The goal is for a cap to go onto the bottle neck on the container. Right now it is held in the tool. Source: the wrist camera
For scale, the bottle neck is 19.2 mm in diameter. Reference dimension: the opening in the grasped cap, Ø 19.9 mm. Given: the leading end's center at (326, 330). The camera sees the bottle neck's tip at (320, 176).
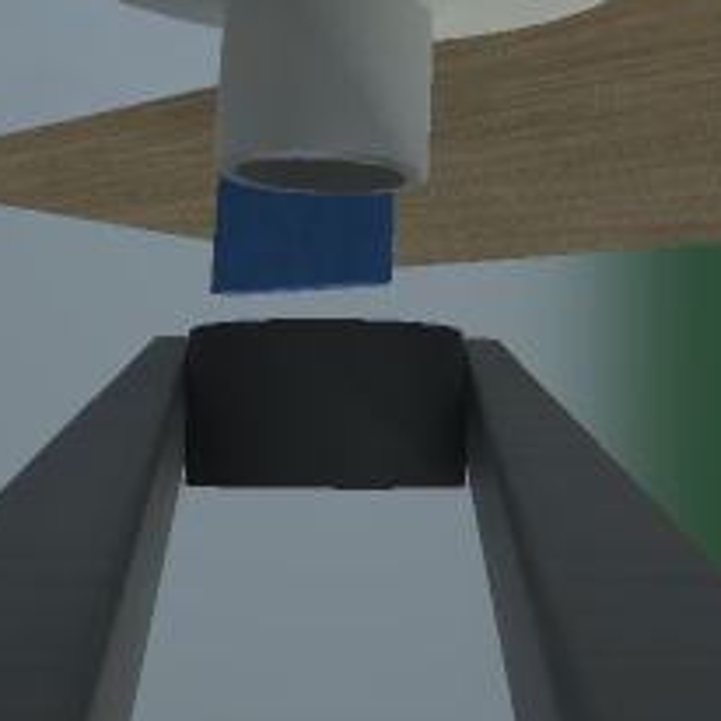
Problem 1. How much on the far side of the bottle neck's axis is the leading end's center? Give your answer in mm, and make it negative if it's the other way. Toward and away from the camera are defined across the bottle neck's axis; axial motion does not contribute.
1.1
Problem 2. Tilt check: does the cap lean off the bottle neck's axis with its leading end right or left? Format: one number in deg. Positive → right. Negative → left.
-2.4
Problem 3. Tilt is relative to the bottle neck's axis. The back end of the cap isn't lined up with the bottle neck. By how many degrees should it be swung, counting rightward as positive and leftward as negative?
-2.4°
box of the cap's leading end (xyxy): [190, 318, 463, 341]
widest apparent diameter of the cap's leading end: 273 px
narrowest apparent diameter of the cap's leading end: 23 px
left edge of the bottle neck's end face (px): (213, 170)
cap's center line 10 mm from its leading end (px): (325, 447)
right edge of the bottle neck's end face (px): (427, 181)
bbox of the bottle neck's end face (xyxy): [213, 154, 427, 195]
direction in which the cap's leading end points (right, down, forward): [0.01, -0.97, 0.24]
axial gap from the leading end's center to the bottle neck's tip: 13.5 mm
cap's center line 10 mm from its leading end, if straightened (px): (320, 447)
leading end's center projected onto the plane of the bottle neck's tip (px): (334, 179)
